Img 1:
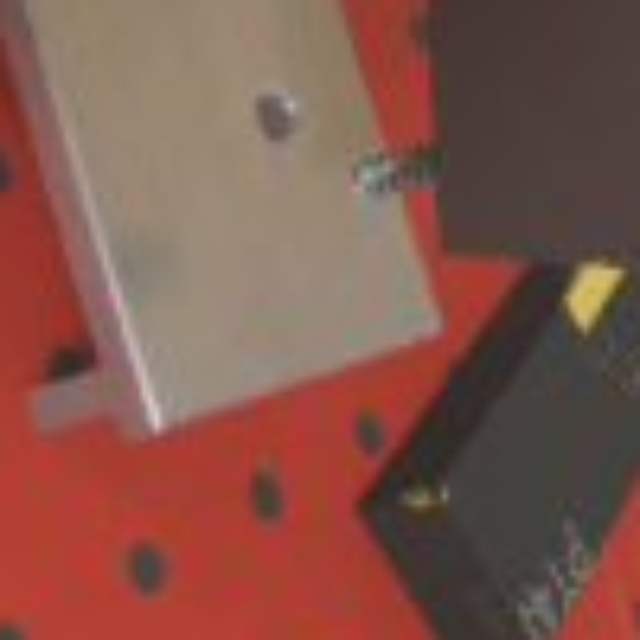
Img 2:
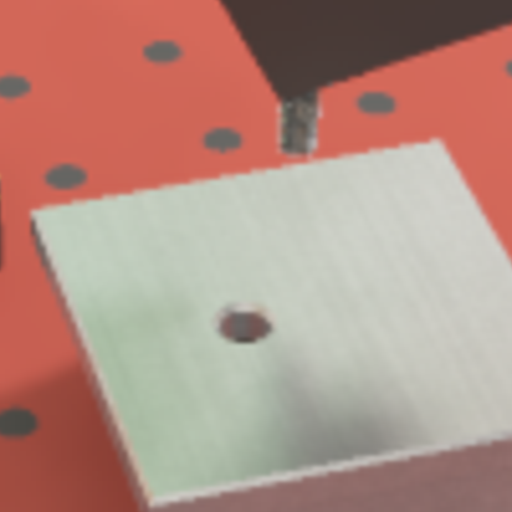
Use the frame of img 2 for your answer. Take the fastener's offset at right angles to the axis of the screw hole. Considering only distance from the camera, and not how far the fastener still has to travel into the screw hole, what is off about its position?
It is too far from the camera
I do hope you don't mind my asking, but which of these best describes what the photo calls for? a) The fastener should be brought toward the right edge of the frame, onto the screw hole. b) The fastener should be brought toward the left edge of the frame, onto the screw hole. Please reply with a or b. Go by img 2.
b
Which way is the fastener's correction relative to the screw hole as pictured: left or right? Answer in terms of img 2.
Left
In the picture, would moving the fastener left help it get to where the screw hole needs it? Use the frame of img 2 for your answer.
Yes
